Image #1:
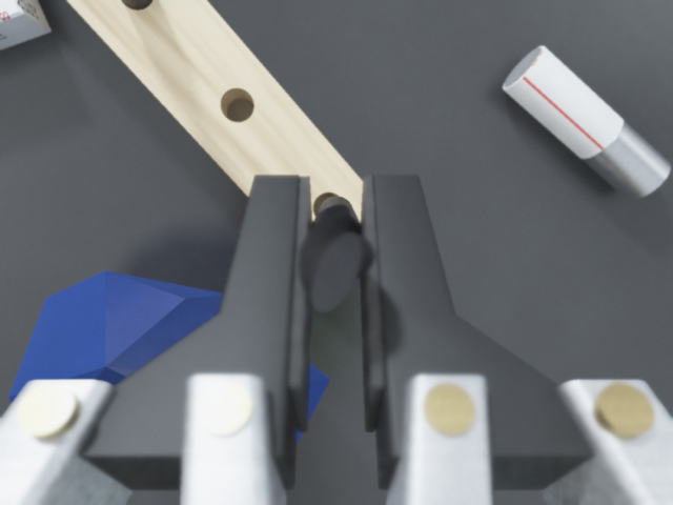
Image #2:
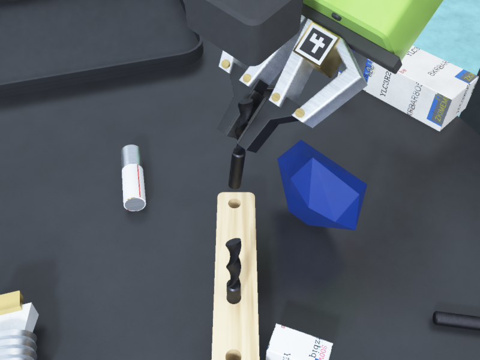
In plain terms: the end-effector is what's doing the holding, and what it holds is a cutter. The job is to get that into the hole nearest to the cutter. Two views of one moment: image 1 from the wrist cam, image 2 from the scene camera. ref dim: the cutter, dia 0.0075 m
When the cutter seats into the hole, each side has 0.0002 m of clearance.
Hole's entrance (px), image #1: (328, 208)
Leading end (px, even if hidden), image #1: (336, 213)
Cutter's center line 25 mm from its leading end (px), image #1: (336, 224)
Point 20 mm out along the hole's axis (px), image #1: (338, 214)
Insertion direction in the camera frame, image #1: [-0.12, -0.15, 0.98]
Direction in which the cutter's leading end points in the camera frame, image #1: [0.00, -0.15, 0.99]
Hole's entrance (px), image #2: (234, 203)
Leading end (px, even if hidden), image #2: (234, 185)
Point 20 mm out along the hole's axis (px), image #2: (234, 181)
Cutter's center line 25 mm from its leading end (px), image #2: (238, 158)
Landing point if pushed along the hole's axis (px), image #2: (234, 203)
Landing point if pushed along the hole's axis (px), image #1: (328, 208)

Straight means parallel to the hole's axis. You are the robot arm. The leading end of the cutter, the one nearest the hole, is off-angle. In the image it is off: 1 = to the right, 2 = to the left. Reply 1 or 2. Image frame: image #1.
1

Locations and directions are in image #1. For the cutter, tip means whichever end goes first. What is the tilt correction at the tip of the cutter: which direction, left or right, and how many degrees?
Left, 7°

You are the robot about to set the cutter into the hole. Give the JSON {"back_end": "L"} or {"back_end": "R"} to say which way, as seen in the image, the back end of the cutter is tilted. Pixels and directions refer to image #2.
{"back_end": "R"}
